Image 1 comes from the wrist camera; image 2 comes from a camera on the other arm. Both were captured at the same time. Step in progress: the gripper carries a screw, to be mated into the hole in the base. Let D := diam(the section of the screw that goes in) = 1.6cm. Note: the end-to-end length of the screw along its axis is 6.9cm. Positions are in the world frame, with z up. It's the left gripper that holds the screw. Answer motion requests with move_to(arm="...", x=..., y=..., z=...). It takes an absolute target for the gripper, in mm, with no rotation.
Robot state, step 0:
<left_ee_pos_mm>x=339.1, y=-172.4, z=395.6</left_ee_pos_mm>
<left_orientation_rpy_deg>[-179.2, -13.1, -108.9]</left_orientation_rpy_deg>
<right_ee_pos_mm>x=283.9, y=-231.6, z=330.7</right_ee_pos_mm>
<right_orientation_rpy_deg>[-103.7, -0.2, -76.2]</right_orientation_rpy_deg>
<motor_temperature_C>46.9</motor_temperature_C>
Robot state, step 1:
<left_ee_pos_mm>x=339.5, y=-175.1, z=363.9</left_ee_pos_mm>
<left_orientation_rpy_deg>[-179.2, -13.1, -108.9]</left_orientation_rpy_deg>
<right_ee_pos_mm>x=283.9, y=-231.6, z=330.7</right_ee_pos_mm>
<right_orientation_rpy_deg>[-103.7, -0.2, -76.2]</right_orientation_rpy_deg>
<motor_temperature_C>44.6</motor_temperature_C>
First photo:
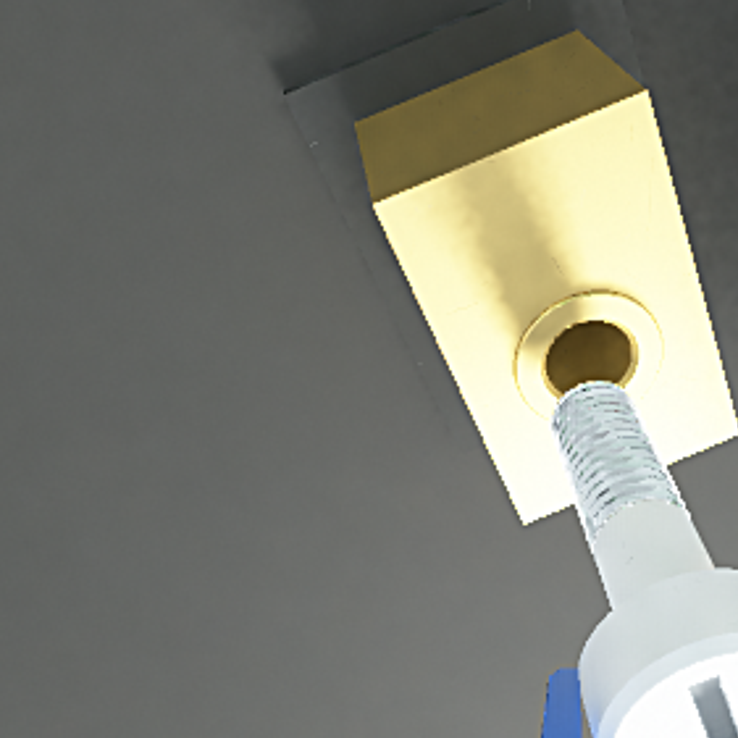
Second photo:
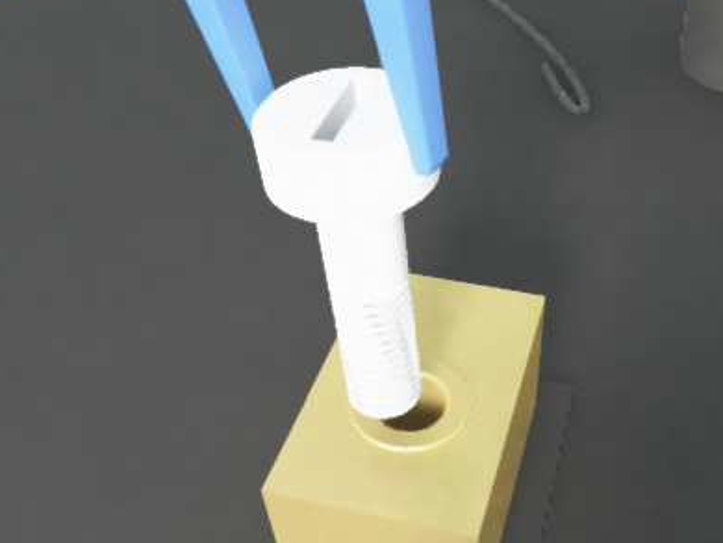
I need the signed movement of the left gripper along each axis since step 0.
x=0.4, y=-2.7, z=-31.7

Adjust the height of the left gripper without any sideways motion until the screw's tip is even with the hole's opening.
move_to(arm="left", x=339.5, y=-175.1, z=356.1)
